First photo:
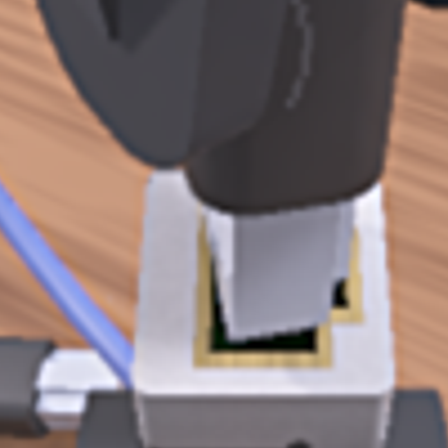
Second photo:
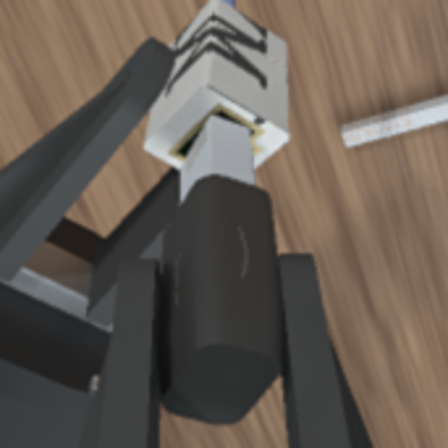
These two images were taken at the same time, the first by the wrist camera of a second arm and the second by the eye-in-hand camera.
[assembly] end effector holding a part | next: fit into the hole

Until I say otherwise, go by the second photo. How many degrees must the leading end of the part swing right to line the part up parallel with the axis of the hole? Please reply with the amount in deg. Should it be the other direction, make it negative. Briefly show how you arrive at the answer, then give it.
Leading end at (214, 146)
30 mm back along its center line: (218, 308)
If it were straight, that would be at (199, 318)
The difference has a component of 18.0 px right
At about 7.97 px/mm, that's 18.0 / 7.97 = 2.3 mm
Its back end leans asin(2.3 / 30) = 4° that way, so its leading end points left
Answer: +4
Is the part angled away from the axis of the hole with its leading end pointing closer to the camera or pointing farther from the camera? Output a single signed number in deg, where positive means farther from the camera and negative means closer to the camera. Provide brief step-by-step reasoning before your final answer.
If it were straight, the part would be seen about 45° from end-on
It's seen about 41° from end-on
Its back end leans 45 - 41 = 4° closer to the camera, so its leading end points farther from the camera
Answer: +4
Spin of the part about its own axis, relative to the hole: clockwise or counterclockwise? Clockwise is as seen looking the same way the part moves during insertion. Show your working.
Across its leading end, its midline runs from (189, 138) to (239, 155)
Matched to the hole, that would run from (192, 134) to (236, 159)
So it's rolled about 12° counterclockwise
Answer: counterclockwise
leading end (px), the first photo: (262, 262)
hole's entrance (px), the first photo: (263, 273)
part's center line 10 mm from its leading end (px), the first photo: (265, 166)
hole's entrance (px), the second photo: (215, 142)
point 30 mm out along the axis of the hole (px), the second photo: (200, 310)
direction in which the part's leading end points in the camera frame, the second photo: [-0.01, -0.53, 0.85]
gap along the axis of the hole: 1.2 mm
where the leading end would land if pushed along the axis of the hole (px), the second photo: (215, 141)
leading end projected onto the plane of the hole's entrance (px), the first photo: (262, 272)
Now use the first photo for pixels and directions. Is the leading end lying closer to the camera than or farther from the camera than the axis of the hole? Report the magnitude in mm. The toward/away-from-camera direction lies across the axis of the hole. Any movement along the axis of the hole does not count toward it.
0.1 mm farther
